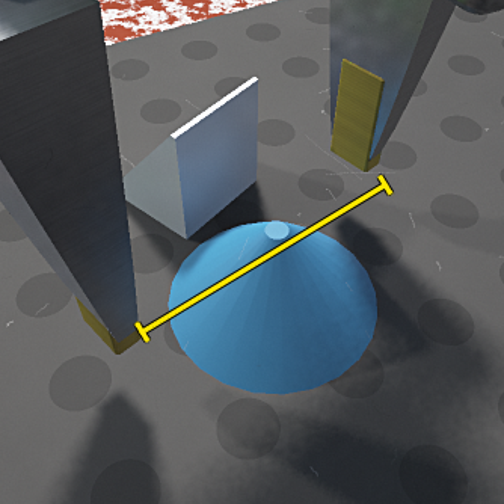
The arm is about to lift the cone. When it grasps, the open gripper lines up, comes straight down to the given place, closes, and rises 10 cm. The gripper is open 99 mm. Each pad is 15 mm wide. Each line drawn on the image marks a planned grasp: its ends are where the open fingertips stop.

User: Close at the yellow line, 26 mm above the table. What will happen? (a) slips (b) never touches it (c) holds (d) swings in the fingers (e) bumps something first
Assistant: a
